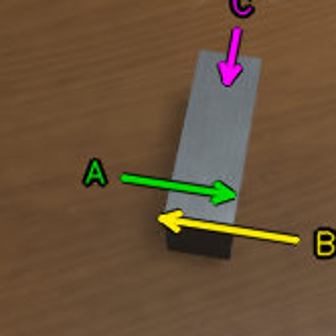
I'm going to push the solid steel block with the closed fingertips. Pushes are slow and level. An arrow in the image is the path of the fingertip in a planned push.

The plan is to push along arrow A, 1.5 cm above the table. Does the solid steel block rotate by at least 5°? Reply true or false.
true
